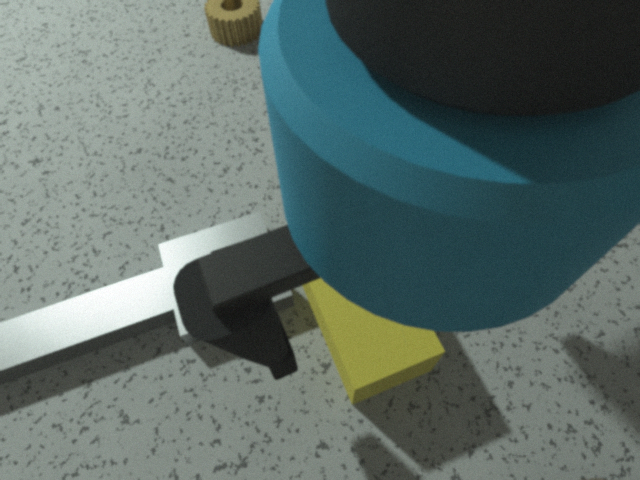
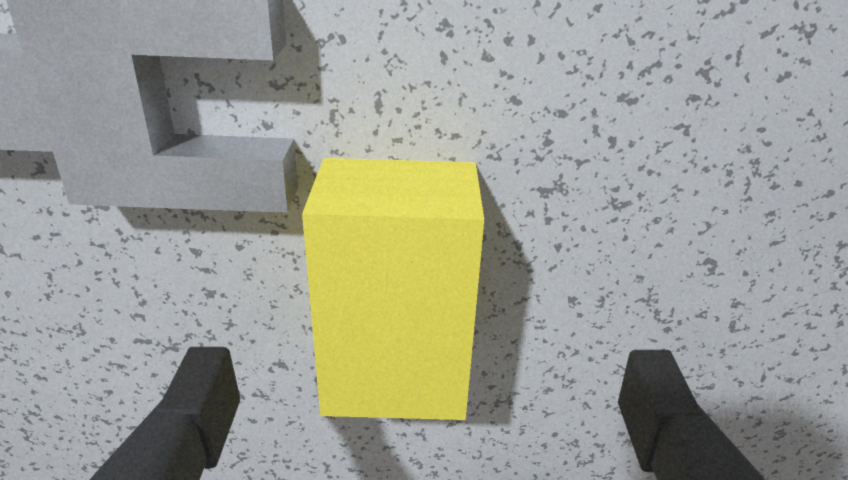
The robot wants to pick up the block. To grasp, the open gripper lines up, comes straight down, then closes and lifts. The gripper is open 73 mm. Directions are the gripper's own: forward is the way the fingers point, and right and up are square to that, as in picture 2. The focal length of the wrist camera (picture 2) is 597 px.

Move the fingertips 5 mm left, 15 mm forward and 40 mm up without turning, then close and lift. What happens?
The fingers miss it, and close on air.

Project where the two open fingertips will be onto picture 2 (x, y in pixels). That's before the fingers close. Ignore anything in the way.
(194, 144) and (608, 145)

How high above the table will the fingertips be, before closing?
14 mm

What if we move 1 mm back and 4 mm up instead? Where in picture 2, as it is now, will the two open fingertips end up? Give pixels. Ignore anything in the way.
(230, 363) and (628, 366)
